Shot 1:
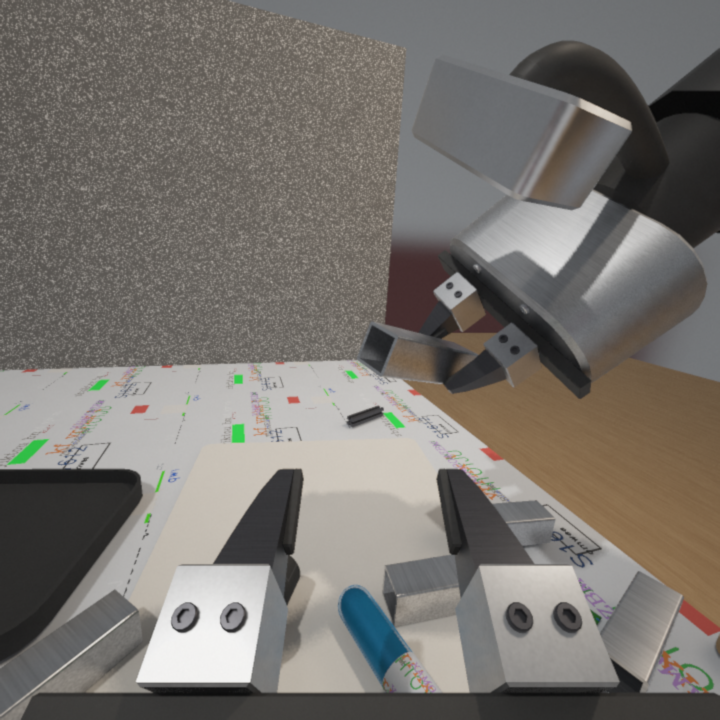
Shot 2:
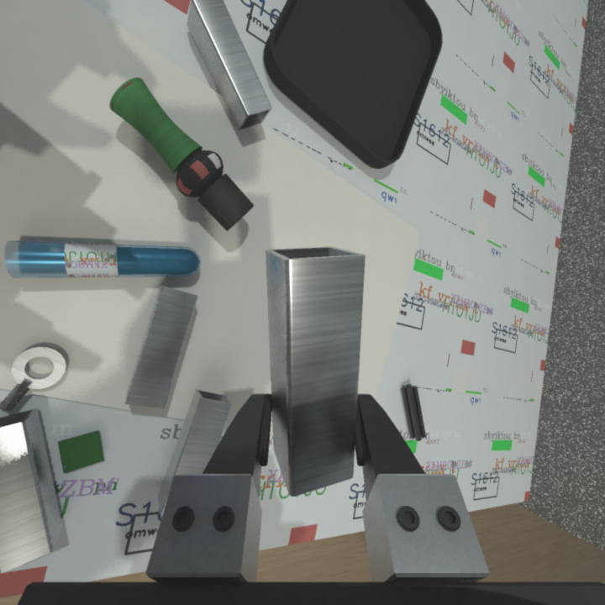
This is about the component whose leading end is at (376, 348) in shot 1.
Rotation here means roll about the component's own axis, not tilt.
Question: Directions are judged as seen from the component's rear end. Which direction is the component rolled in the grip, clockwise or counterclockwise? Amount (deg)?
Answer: Clockwise, 19°
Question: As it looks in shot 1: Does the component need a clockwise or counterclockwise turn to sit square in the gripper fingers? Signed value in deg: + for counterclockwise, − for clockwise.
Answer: -19
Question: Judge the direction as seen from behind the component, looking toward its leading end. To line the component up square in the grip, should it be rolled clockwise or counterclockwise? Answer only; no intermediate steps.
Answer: Counterclockwise
